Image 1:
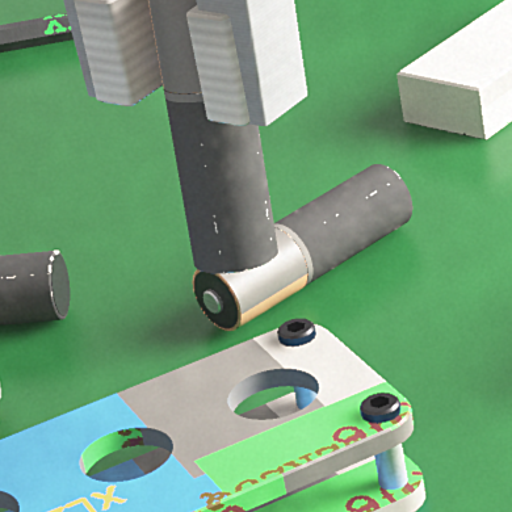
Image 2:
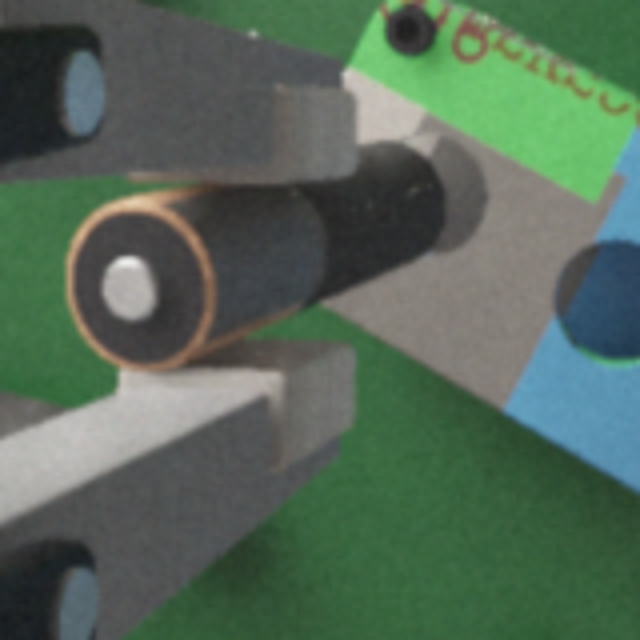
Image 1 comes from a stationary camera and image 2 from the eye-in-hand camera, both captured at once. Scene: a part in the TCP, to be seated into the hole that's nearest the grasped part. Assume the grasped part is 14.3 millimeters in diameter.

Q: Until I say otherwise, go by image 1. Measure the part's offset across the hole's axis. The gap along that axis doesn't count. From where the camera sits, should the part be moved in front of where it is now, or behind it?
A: behind
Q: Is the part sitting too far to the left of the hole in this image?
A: Yes
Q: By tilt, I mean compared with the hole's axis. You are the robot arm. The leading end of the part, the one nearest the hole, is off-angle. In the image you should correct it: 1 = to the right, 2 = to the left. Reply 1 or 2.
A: 1
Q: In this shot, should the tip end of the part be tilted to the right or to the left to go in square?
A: It should be tilted to the right.
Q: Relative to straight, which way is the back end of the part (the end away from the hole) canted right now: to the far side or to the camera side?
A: Far side
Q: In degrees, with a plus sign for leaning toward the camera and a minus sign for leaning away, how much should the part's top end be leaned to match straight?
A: +10°
